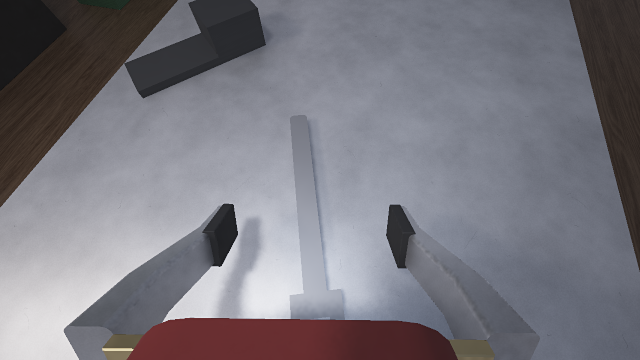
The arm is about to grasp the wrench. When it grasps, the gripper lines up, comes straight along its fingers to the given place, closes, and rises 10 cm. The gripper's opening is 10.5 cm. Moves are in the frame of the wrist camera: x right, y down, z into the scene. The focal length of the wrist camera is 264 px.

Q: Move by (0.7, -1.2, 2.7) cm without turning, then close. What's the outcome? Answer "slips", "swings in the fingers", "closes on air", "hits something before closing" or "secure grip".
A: secure grip
